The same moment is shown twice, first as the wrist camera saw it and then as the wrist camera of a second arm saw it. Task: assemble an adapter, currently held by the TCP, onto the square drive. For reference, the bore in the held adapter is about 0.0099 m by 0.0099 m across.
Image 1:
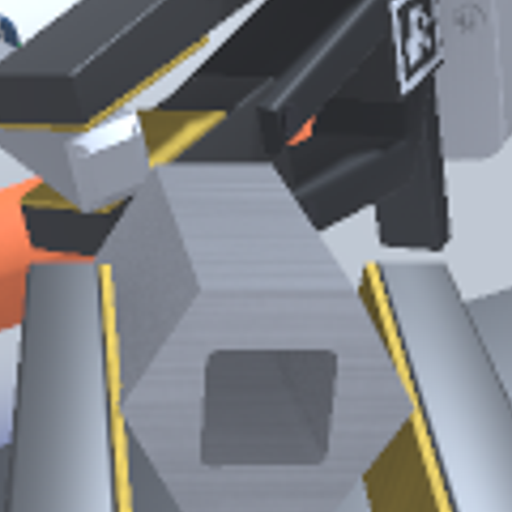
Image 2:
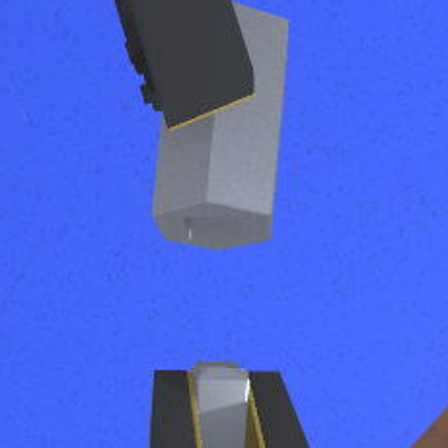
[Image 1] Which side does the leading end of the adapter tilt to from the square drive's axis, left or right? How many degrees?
20° right

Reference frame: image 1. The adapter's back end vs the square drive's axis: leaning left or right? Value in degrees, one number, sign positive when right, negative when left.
-20

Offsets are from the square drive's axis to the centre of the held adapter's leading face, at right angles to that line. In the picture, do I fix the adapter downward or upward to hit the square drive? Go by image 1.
Fix it upward in the picture.

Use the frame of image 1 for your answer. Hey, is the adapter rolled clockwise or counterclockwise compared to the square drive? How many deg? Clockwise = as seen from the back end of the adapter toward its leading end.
16° clockwise

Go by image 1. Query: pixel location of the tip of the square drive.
[117, 168]

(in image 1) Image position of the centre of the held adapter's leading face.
[206, 258]

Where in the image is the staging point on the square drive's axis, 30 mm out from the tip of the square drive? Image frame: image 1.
[246, 252]

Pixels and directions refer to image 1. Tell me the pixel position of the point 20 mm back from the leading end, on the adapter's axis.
[239, 340]

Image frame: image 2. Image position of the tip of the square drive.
[219, 364]

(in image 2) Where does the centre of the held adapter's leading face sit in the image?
[212, 228]

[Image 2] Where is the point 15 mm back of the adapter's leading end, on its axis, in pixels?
[220, 145]

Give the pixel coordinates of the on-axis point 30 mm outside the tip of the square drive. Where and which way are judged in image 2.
[230, 189]

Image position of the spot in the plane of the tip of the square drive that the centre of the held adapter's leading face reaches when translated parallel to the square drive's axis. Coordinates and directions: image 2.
[205, 362]

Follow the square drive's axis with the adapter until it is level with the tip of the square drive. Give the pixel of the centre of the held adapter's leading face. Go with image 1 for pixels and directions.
[110, 191]
